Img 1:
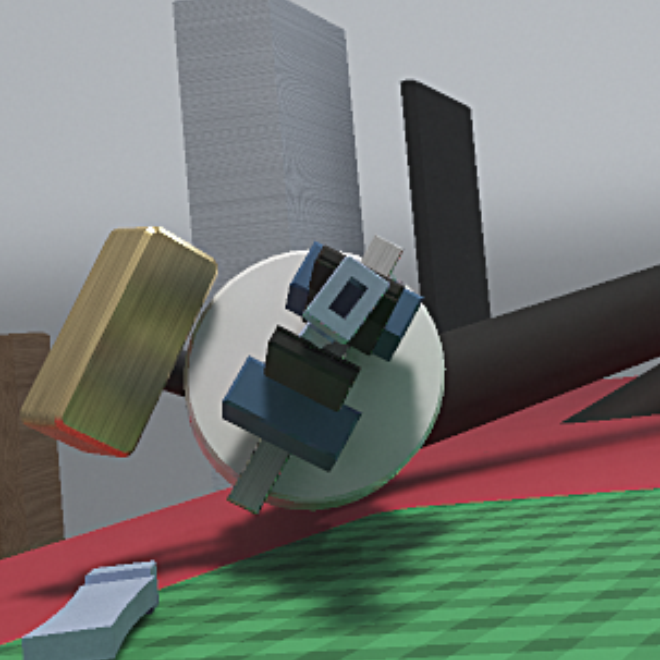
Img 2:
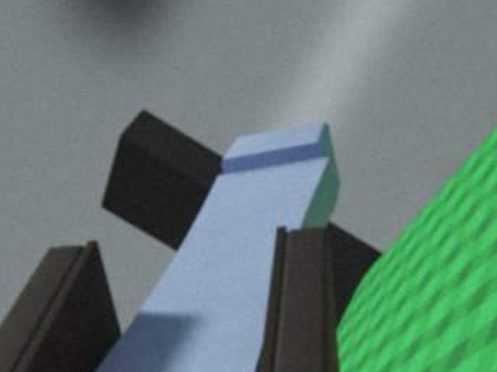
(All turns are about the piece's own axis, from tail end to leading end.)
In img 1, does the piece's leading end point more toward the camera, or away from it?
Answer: Toward
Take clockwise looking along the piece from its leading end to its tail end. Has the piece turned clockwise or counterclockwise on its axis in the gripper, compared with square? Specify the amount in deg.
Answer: Clockwise, 7°
